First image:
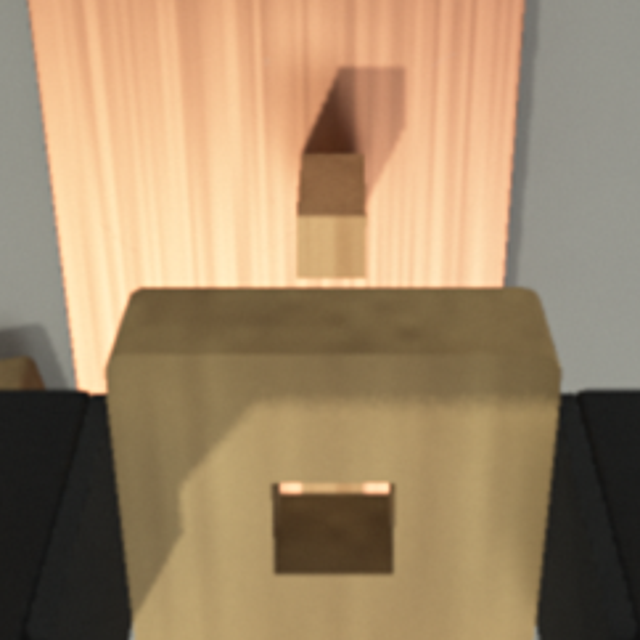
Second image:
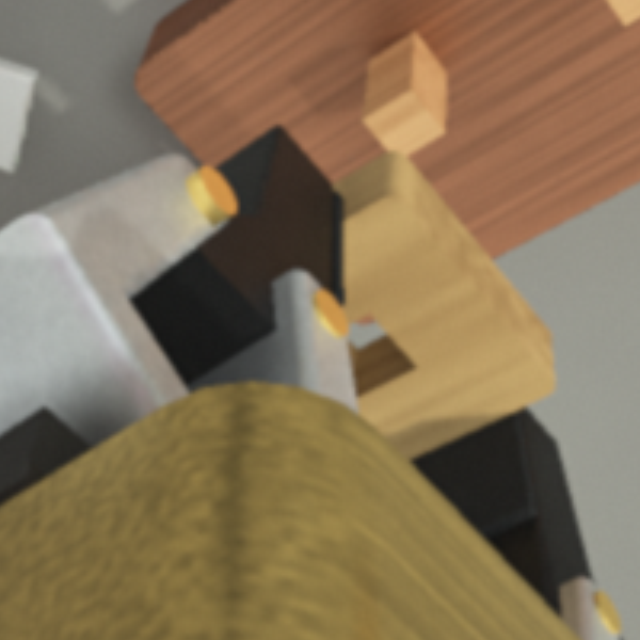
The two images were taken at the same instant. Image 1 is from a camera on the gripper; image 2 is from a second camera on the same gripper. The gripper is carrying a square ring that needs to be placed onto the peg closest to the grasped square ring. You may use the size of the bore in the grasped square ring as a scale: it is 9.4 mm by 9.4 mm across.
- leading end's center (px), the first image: (334, 449)
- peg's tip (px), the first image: (331, 248)
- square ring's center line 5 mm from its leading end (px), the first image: (334, 491)
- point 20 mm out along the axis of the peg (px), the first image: (329, 345)
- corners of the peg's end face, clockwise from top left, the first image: (295, 216), (367, 216), (366, 278), (296, 278)
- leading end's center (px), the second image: (365, 307)
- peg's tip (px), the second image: (403, 126)
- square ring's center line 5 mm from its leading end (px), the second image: (362, 334)
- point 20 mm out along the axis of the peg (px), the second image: (397, 205)
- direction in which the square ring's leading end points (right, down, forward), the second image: [0.11, -0.63, 0.77]
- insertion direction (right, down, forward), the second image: [0.11, -0.63, 0.77]
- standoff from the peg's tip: 39.8 mm
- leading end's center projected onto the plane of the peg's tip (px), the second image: (382, 134)
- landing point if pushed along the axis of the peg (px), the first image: (336, 223)
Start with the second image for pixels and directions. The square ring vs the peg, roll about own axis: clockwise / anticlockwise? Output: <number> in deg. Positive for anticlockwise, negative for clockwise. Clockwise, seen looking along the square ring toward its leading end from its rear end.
0.0
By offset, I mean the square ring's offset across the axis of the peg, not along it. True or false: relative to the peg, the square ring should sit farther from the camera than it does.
False
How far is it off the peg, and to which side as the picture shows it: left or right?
2.9 mm to the left
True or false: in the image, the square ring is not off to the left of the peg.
False
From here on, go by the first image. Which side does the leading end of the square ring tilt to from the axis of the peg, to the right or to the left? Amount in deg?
0.1° right
